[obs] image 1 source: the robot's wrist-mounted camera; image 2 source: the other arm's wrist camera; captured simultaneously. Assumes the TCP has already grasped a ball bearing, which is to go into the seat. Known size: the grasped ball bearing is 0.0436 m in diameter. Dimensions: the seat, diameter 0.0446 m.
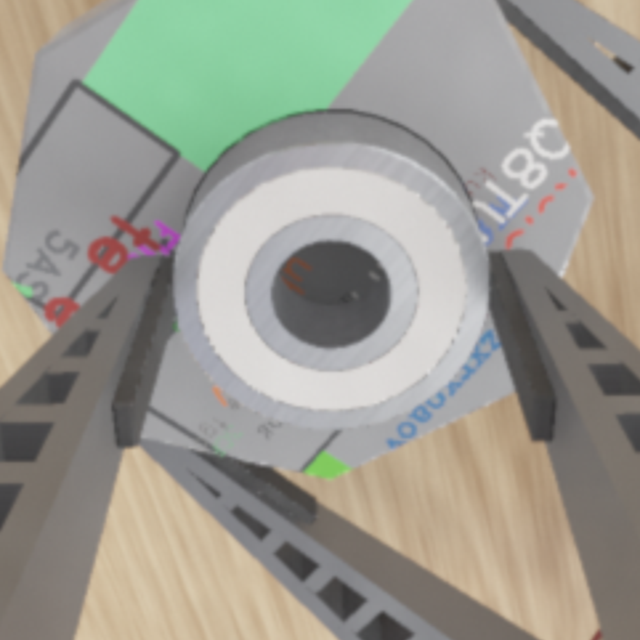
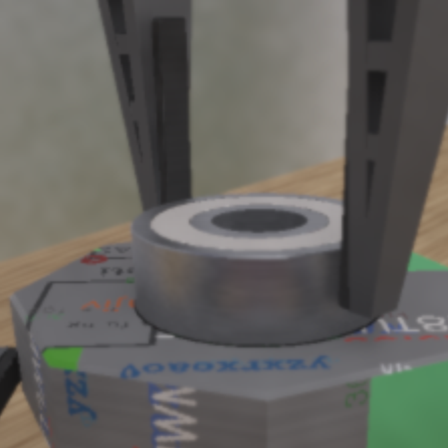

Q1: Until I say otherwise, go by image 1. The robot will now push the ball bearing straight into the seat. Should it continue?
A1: Yes. It's lined up and straight, so push it straight in.
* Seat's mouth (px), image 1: (330, 254)
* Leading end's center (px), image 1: (330, 255)
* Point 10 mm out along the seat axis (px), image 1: (331, 282)
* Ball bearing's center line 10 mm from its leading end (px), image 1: (331, 283)
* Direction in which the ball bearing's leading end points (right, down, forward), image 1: [0.01, -0.42, 0.91]
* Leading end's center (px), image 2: (259, 297)
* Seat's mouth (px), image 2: (259, 298)
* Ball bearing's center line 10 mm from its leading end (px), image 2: (259, 242)
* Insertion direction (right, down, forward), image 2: [0.01, 0.91, 0.41]
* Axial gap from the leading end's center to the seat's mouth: 0.2 mm
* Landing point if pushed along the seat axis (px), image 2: (259, 298)
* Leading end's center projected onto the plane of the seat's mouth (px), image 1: (330, 254)
